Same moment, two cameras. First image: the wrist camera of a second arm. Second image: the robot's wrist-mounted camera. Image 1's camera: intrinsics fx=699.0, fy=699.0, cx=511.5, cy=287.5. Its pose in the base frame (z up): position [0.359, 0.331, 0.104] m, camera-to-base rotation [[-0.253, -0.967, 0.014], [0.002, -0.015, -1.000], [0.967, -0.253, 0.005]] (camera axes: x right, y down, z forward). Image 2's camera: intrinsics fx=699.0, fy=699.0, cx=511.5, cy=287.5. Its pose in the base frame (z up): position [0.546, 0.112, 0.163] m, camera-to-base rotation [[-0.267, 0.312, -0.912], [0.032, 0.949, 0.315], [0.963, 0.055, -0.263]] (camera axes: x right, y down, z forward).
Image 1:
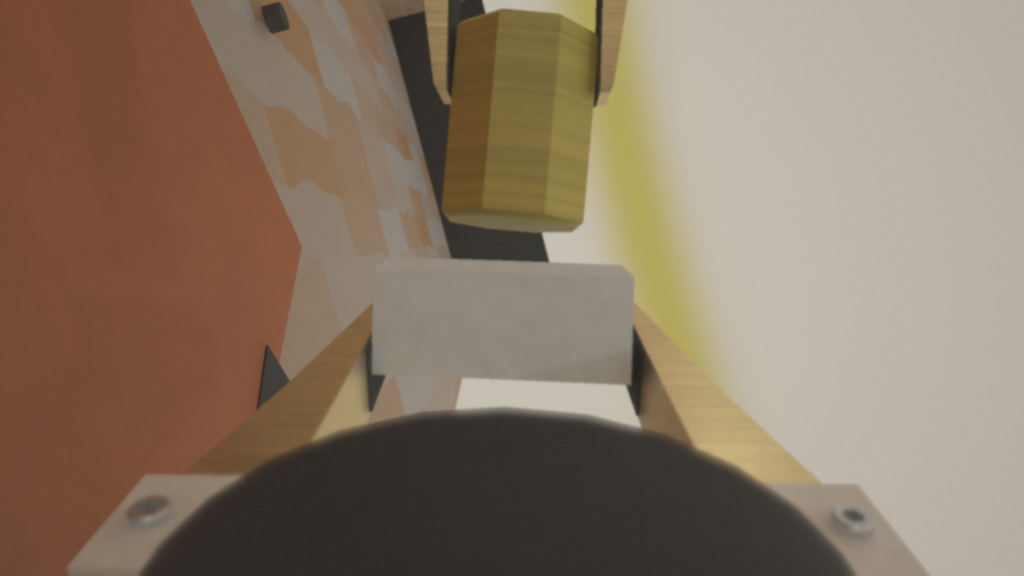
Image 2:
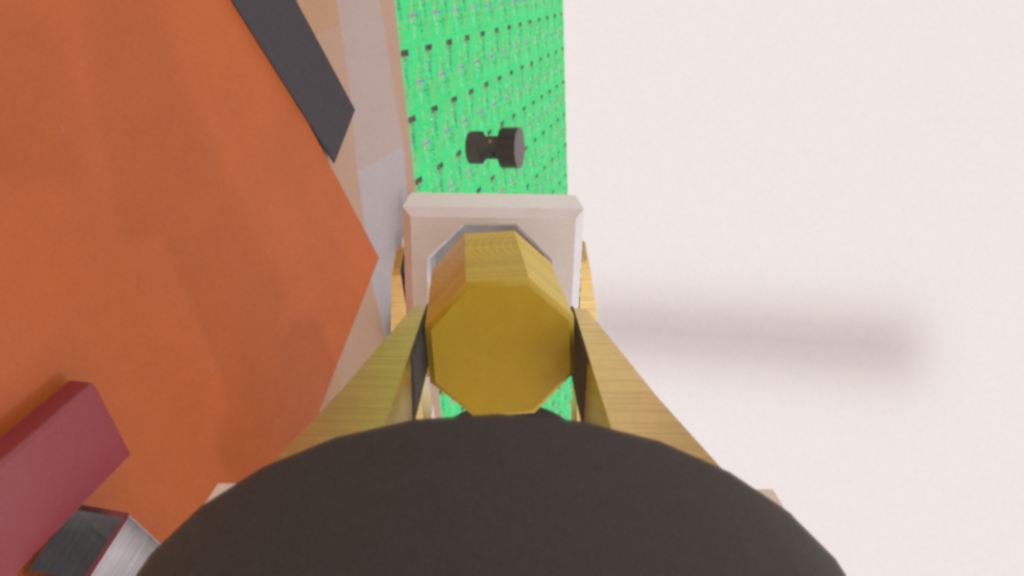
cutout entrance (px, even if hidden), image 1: [505, 265]
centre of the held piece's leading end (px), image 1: [511, 224]
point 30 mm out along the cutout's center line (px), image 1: [510, 133]
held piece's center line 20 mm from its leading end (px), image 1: [519, 137]
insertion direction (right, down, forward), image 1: [-0.04, 1.00, -0.01]
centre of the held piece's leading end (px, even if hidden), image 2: [492, 287]
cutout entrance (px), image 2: [489, 283]
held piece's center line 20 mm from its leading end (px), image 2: [496, 313]
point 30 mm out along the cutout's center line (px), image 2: [488, 321]
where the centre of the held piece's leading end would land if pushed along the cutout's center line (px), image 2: [492, 276]
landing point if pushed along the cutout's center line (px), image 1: [510, 266]

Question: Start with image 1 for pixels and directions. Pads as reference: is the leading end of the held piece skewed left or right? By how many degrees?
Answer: 3° left

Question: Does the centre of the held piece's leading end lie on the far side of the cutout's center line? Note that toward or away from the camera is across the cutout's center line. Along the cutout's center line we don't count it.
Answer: yes

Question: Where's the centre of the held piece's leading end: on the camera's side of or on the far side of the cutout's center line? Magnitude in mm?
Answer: 2.0 mm to the far side

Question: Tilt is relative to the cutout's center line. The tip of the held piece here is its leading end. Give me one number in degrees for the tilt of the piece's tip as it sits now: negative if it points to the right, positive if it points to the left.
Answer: +3°

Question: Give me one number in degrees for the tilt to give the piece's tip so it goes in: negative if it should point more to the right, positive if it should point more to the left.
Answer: -3°

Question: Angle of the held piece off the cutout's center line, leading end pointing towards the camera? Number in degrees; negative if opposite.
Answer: 0

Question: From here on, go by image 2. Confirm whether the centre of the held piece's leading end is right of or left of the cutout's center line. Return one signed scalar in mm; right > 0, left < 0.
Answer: +0.9
